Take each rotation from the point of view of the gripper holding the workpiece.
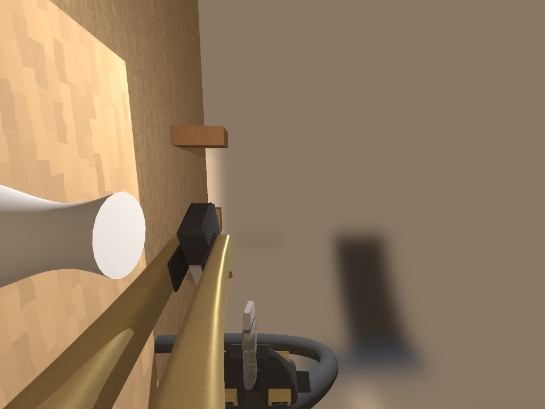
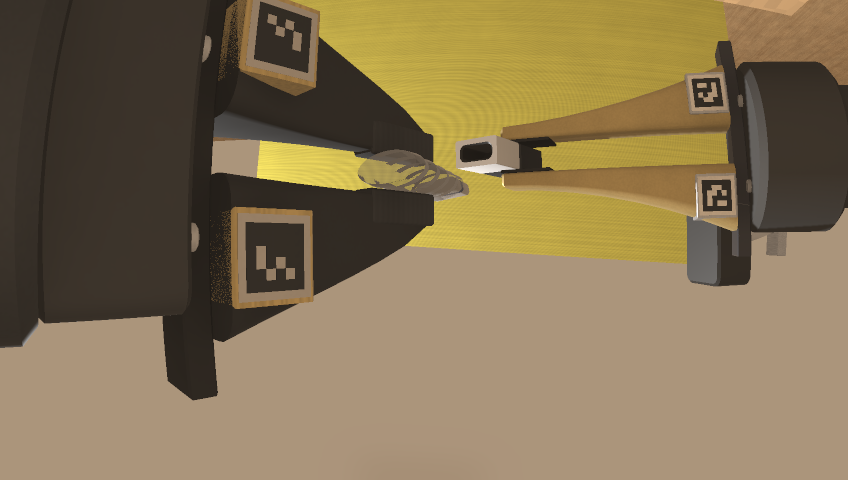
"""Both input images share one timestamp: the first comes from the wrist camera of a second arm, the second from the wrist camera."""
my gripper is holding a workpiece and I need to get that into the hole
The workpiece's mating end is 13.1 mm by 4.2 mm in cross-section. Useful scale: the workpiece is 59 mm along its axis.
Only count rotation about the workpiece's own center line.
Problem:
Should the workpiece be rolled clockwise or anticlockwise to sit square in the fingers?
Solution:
clockwise
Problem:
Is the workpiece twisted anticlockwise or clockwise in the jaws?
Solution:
anticlockwise
